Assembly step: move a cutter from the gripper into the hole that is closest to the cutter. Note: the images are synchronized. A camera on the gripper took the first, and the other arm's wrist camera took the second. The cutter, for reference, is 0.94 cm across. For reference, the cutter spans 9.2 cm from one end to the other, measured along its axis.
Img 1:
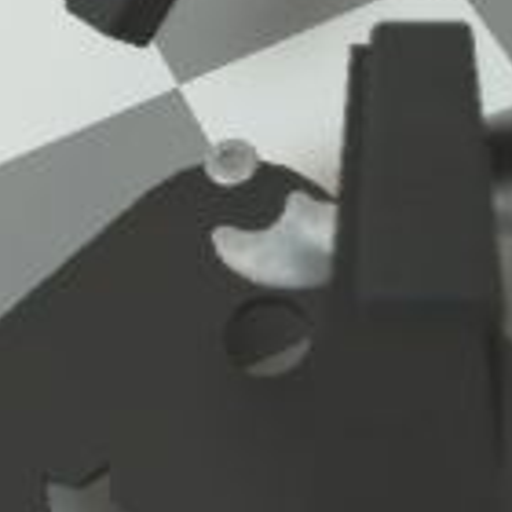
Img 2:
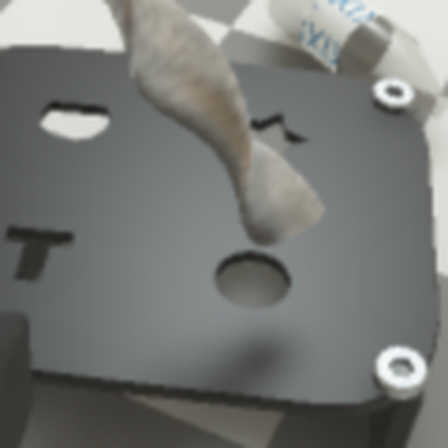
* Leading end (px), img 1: (248, 256)
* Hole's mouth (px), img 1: (267, 335)
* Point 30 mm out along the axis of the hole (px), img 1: (246, 199)
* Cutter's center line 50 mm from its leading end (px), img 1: (447, 194)
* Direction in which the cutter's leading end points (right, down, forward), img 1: [-0.40, 0.24, 0.88]
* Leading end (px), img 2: (288, 226)
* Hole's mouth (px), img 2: (252, 279)
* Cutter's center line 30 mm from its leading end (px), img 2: (157, 39)
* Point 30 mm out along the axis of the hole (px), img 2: (276, 96)
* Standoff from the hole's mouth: 12 mm
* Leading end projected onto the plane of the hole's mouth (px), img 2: (278, 291)
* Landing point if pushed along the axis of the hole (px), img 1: (256, 307)
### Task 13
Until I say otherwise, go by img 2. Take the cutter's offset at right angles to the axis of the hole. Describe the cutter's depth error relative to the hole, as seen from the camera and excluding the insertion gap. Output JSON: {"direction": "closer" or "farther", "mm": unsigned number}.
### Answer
{"direction": "closer", "mm": 1}
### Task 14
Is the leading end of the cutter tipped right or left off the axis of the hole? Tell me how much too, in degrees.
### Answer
Right, 32.0°
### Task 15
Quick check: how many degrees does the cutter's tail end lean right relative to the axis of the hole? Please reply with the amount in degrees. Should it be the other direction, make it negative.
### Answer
-32.0
